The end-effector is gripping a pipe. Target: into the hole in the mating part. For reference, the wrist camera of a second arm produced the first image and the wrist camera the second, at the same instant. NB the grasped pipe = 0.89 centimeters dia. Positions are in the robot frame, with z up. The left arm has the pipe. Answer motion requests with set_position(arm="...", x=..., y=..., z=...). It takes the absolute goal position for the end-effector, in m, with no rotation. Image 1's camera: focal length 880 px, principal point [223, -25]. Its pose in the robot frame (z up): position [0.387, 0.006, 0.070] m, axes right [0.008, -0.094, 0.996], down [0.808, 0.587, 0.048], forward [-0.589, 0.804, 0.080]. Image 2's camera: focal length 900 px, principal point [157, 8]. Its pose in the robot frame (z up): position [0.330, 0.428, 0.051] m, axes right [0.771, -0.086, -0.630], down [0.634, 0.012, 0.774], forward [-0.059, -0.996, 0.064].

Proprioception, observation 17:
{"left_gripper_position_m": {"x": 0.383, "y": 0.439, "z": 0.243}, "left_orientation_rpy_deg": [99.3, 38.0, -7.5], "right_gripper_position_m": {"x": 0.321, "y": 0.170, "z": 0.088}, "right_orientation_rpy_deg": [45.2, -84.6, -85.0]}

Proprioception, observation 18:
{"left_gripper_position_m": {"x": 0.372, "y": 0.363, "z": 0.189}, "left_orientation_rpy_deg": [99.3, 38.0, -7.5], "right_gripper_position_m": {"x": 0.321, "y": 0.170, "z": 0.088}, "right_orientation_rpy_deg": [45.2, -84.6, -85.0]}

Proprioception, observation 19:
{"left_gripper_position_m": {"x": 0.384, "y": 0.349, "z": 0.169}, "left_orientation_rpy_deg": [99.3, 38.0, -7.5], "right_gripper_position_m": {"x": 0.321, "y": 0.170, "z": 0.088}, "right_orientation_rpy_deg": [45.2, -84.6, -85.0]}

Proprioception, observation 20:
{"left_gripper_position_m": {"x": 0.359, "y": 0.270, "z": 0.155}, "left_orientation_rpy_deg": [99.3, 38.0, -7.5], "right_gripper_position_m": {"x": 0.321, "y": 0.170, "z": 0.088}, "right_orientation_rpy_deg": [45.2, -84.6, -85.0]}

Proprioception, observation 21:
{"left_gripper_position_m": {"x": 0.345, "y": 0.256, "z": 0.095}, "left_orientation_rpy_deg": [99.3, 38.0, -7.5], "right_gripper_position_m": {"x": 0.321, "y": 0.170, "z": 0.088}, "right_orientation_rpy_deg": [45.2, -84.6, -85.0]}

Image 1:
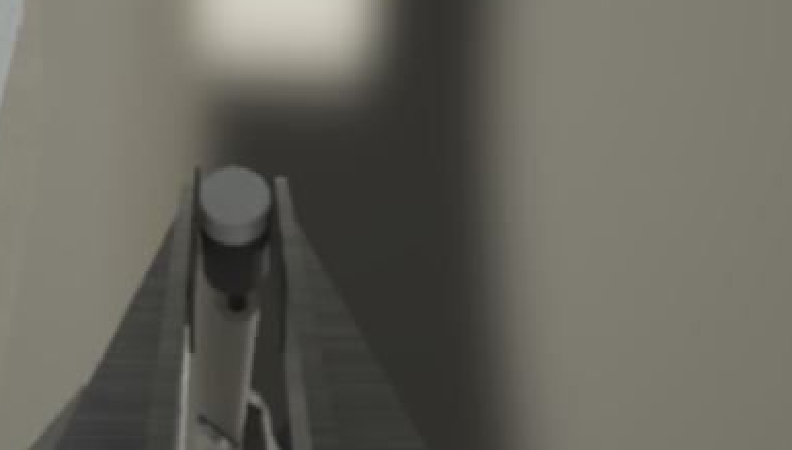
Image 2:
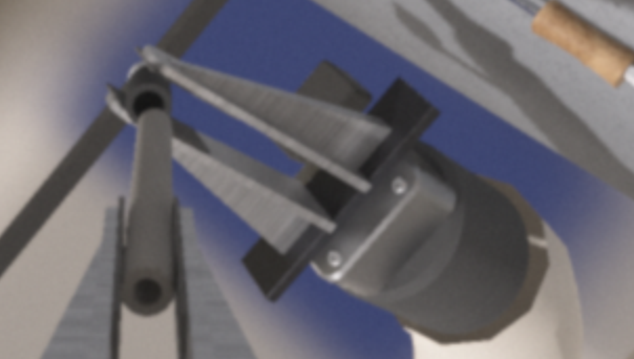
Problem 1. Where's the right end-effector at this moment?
{"x": 0.321, "y": 0.170, "z": 0.088}
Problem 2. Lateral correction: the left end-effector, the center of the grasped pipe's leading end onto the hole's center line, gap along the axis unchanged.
set_position(arm="left", x=0.343, y=0.257, z=0.095)
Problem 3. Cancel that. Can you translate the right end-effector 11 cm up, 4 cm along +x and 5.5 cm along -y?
set_position(arm="right", x=0.361, y=0.115, z=0.198)
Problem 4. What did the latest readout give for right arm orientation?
[45.2, -84.6, -85.0]
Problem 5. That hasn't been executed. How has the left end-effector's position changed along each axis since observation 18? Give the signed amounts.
{"x": -0.027, "y": -0.107, "z": -0.094}
